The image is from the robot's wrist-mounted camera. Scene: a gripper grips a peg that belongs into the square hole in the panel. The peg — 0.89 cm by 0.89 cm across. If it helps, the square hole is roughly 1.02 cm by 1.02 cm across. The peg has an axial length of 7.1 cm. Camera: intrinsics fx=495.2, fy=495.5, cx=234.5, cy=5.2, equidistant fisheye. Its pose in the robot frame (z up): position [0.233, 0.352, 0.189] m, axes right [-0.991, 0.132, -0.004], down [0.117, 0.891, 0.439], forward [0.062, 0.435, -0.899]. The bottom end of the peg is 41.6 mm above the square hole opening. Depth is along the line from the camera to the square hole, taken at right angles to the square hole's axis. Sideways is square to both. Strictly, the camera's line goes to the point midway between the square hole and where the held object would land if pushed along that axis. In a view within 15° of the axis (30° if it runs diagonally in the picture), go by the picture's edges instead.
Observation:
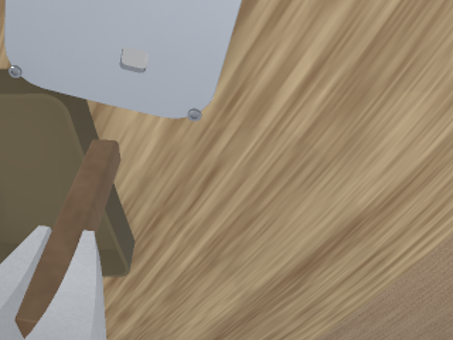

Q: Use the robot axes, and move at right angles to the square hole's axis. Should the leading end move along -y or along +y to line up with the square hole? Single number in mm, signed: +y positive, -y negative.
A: -7.4
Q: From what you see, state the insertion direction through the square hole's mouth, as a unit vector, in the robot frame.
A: [0.00, 0.00, -1.00]
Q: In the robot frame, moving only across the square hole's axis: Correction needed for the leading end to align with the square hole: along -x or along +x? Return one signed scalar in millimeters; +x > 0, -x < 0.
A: -3.5
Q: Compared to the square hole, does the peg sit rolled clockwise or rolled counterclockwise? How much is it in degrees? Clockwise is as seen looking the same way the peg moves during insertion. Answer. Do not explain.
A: Counterclockwise, 14 deg
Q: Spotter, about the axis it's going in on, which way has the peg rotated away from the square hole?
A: Counterclockwise
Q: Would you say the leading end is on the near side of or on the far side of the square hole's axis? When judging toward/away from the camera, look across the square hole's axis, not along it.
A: Far side
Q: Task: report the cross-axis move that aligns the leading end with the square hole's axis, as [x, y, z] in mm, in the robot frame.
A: [-3.5, -7.4, 0.0]
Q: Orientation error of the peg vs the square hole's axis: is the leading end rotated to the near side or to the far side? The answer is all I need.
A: Far side
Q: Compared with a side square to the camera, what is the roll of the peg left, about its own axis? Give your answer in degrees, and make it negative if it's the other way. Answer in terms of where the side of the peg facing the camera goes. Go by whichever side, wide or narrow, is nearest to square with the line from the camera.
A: +25
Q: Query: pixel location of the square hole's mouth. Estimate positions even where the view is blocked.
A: [133, 60]
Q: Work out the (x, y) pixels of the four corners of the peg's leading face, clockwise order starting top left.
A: [92, 139], [117, 140], [120, 161], [96, 160]
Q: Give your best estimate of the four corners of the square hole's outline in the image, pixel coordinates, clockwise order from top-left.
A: [122, 46], [149, 52], [144, 74], [119, 68]
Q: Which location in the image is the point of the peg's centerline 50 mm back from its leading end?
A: [62, 265]
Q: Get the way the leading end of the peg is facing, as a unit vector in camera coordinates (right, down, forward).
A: [0.00, -0.30, 0.95]
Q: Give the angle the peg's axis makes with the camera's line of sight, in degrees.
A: 37 deg
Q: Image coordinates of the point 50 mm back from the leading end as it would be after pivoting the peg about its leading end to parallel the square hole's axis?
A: [68, 283]
